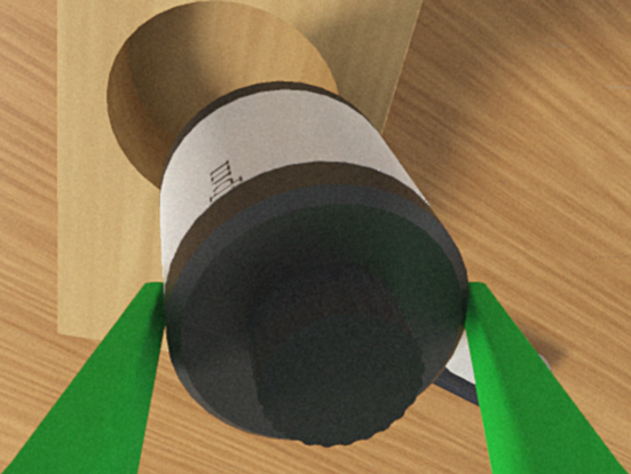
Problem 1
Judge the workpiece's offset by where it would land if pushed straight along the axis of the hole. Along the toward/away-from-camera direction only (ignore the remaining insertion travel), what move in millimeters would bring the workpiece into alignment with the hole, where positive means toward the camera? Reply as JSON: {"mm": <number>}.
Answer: {"mm": 5.2}
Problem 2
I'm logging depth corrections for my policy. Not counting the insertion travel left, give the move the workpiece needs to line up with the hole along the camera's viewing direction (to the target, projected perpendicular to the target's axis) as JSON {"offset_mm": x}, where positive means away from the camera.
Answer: {"offset_mm": -5.2}
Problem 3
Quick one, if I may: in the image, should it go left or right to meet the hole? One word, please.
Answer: left
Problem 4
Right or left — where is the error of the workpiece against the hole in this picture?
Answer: Right
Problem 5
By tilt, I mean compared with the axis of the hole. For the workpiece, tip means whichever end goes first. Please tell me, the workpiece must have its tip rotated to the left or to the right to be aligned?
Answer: To the right.
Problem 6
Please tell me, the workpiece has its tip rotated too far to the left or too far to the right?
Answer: Too far to the left.
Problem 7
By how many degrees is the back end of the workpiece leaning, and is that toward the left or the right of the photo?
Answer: 10°, toward the right.
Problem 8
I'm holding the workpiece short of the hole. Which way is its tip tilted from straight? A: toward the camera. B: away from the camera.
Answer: B
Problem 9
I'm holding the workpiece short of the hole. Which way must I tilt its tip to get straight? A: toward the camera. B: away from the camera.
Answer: A
